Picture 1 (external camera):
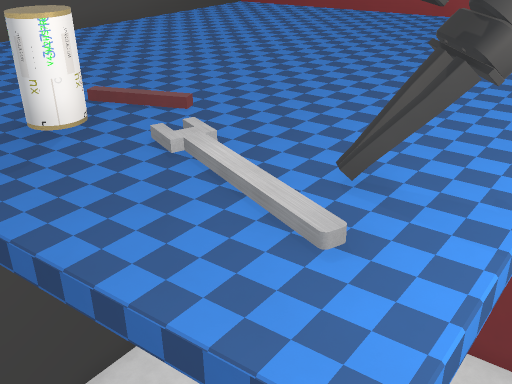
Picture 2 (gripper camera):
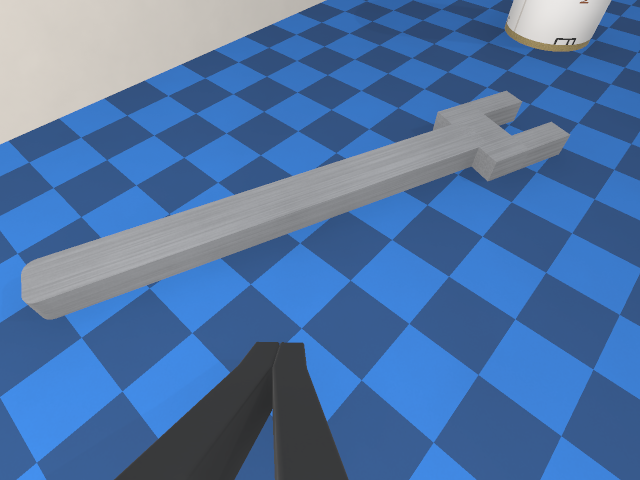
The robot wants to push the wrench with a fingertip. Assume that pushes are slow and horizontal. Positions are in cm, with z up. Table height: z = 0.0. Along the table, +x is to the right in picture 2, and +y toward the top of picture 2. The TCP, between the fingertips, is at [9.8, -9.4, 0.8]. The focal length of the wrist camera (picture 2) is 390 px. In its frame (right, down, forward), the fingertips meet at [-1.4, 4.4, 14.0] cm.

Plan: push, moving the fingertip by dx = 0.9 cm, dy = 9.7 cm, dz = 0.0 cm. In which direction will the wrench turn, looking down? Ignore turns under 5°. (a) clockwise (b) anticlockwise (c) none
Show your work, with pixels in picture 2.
The push goes from [279, 363] to [308, 178].
In picture 2, it goes mostly up.
The center of mass is at [350, 183].
The push's line passes left of the center of mass.
Pushing up, left of the center of mass, turns it clockwise.
Answer: a

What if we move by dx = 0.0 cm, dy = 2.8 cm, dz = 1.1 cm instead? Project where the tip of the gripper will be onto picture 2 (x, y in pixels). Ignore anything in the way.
[282, 281]

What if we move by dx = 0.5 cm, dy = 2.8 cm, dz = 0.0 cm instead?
[296, 295]
